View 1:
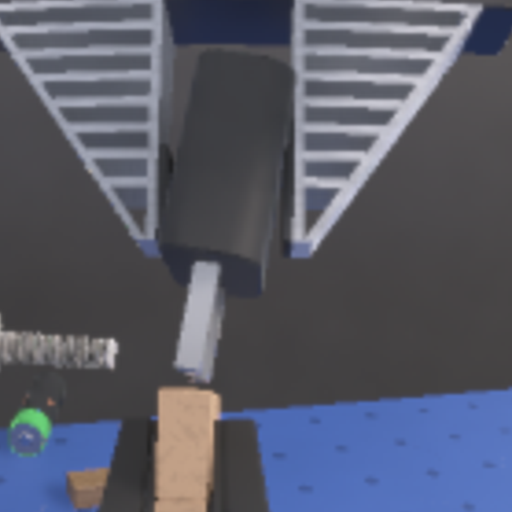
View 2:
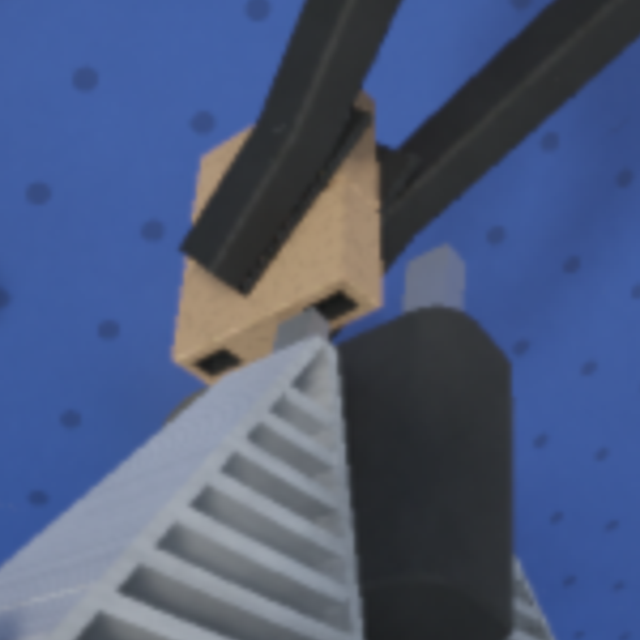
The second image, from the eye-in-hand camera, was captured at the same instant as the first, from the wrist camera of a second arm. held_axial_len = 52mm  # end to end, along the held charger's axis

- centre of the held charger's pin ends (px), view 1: [193, 377]
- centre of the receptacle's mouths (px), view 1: [192, 392]
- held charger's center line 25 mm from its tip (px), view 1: [220, 237]
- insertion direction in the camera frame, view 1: [-0.03, 1.00, -0.05]
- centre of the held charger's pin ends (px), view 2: [367, 292]
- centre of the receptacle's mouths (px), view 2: [272, 336]
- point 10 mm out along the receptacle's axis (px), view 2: [269, 392]
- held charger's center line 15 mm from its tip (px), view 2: [356, 374]
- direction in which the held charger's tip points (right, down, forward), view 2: [0.10, -0.65, 0.75]
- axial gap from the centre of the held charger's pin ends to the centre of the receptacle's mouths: 2 mm
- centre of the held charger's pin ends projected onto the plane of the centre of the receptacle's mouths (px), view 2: [367, 280]
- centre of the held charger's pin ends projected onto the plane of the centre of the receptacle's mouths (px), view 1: [193, 388]
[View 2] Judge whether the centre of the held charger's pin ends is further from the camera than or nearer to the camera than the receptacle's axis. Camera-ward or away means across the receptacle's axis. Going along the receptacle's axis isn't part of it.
nearer
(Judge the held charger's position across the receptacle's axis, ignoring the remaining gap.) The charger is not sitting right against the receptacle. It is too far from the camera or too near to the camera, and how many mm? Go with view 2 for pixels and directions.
Too near to the camera, by 13 mm.
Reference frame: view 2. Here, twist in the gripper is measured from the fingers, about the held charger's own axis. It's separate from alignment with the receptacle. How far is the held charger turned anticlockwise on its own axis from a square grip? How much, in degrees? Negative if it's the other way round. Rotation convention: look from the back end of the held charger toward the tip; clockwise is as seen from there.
0
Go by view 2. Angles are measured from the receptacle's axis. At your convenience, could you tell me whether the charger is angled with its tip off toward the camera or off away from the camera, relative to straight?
Away
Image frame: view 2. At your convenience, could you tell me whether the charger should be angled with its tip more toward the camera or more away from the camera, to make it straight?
Toward
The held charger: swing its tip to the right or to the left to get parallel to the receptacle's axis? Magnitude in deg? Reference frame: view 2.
left, 6°
